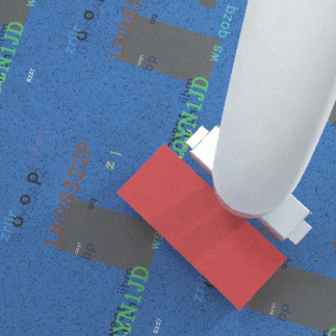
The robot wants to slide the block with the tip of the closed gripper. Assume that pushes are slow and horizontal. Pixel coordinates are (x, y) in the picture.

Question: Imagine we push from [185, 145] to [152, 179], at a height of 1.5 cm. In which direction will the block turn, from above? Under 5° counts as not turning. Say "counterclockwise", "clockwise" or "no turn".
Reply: counterclockwise
